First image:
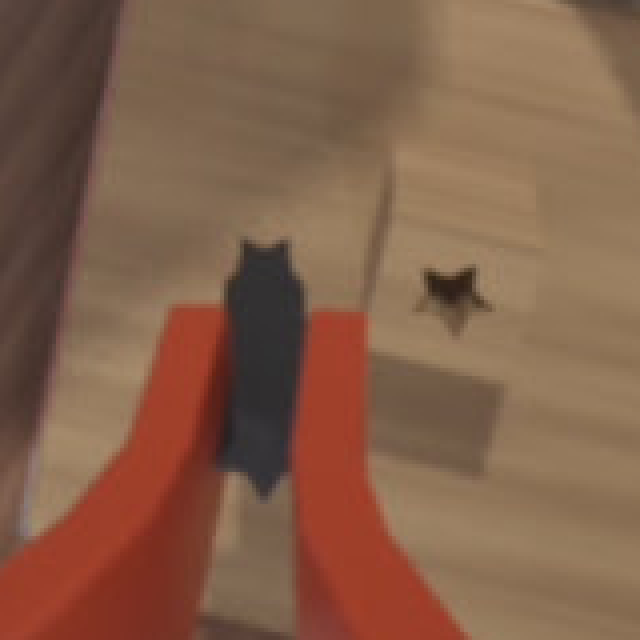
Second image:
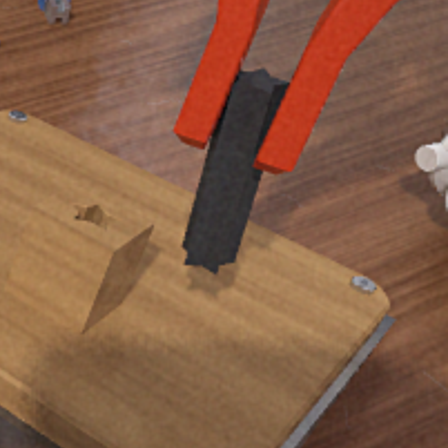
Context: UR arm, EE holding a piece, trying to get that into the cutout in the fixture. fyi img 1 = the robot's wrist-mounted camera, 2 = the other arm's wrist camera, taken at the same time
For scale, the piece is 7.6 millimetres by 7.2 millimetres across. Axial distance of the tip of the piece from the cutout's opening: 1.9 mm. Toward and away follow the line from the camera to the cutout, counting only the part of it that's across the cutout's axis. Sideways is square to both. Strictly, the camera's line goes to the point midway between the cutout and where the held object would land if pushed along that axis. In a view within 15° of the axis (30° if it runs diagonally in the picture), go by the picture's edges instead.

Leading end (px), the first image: (264, 270)
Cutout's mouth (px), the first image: (451, 300)
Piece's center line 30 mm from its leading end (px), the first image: (264, 449)
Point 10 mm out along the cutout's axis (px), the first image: (454, 364)
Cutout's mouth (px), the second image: (93, 214)
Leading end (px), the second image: (205, 258)
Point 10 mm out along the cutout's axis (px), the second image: (113, 161)
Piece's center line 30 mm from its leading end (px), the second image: (257, 80)
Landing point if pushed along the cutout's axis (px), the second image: (201, 268)
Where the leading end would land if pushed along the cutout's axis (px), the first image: (266, 259)

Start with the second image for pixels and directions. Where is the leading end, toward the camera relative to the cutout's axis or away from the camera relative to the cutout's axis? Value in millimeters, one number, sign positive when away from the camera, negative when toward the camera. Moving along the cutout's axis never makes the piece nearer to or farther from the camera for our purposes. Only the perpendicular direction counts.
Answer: -4.4

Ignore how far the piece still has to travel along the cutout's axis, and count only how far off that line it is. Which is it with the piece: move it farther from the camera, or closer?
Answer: Move it farther from the camera, 4.4 mm.

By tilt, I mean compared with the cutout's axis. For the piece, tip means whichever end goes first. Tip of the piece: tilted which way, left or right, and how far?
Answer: 7° to the right

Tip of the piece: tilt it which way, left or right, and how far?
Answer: 7° to the left

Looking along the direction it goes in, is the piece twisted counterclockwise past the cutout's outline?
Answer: No.

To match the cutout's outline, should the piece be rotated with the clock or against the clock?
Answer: against

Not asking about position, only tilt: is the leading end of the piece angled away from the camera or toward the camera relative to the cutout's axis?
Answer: Away
